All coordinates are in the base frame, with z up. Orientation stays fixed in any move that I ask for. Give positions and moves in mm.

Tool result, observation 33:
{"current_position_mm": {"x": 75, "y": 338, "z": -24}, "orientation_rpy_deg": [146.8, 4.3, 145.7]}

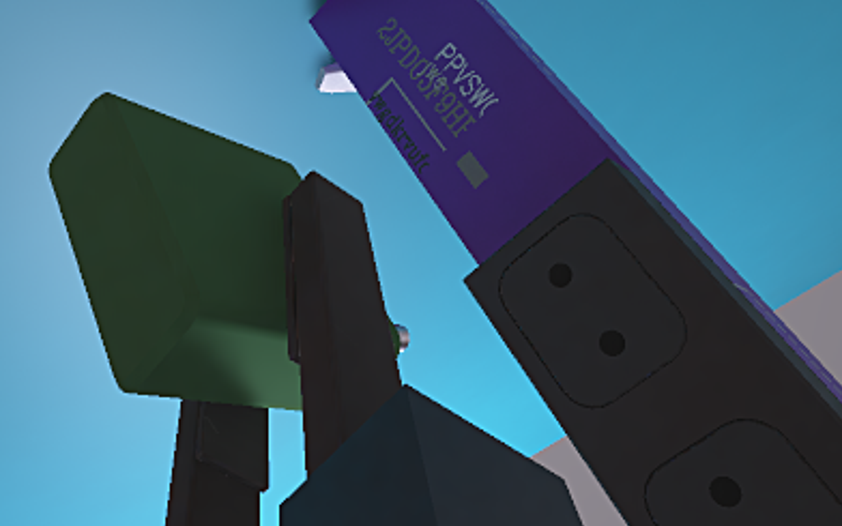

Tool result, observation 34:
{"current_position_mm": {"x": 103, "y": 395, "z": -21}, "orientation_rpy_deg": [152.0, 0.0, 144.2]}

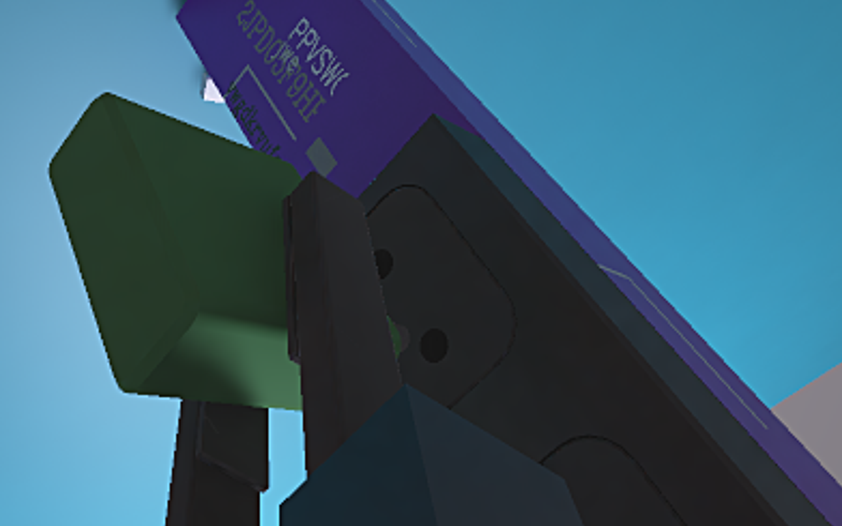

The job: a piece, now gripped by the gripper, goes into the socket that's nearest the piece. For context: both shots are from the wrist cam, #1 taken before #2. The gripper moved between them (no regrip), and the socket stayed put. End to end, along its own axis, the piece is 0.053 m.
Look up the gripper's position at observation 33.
{"x": 75, "y": 338, "z": -24}
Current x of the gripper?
103
